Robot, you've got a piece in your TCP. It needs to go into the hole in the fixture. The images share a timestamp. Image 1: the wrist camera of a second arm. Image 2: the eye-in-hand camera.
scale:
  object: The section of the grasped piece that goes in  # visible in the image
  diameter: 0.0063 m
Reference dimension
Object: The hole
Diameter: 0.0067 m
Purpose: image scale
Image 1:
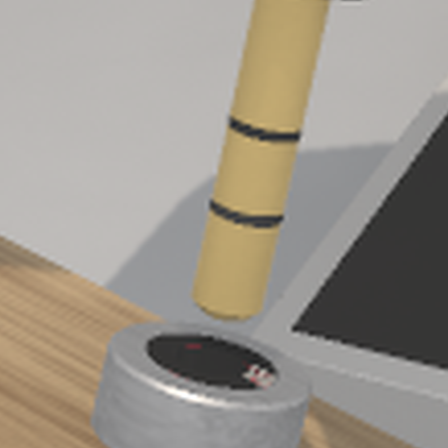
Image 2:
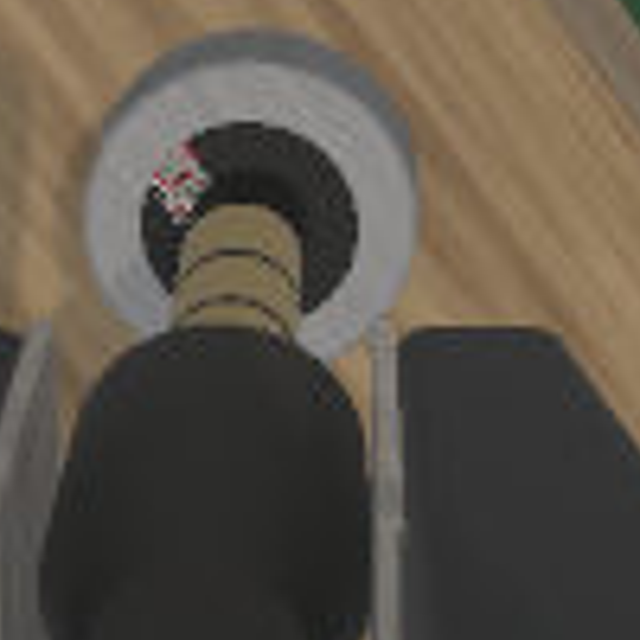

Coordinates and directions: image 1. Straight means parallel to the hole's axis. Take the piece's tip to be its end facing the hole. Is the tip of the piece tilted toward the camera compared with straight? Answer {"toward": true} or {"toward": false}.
{"toward": false}
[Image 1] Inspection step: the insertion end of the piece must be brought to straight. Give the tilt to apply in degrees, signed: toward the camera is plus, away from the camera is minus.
2°
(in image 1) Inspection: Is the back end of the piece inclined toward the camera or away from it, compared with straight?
The back end is inclined 2° toward the camera.
